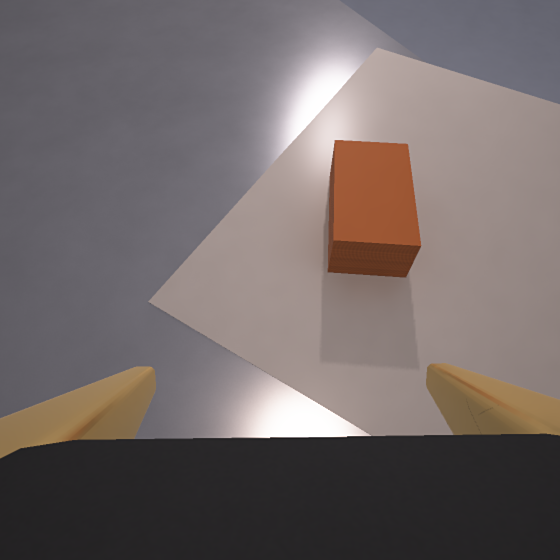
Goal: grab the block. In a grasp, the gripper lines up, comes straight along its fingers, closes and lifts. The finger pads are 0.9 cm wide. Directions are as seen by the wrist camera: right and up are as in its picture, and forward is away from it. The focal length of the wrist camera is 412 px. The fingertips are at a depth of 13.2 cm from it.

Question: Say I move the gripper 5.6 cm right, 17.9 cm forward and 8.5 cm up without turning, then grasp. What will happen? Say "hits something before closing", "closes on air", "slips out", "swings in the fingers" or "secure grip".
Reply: secure grip

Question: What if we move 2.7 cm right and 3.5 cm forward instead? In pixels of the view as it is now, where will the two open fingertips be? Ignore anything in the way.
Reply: (247, 358) and (460, 355)

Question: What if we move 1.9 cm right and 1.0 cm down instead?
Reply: (215, 408) and (485, 405)

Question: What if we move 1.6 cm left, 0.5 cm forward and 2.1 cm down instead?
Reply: (111, 438) and (373, 435)

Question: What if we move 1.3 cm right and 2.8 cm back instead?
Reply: (175, 405) and (517, 401)

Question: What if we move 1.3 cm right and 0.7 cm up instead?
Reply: (197, 355) and (468, 352)

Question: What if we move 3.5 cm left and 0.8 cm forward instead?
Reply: (60, 373) and (316, 370)
